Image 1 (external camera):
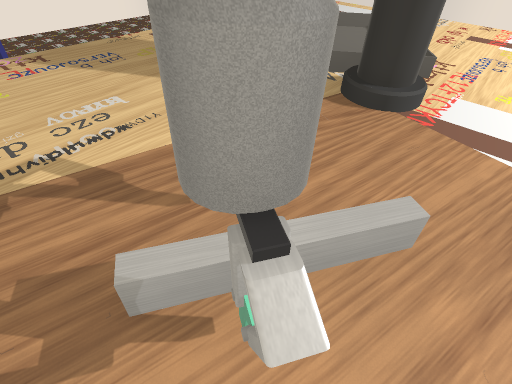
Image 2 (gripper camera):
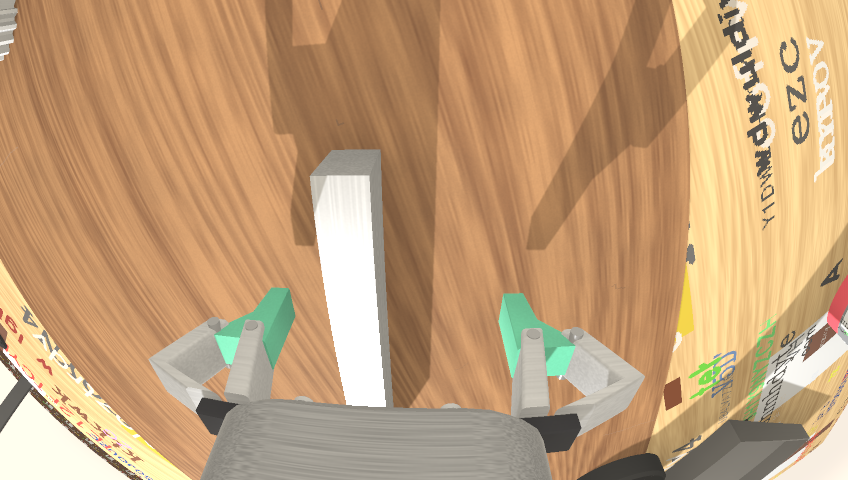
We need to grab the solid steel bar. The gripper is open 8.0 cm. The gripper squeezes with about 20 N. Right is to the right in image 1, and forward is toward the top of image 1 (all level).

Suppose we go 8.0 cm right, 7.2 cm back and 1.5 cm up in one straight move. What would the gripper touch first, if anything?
The solid steel bar
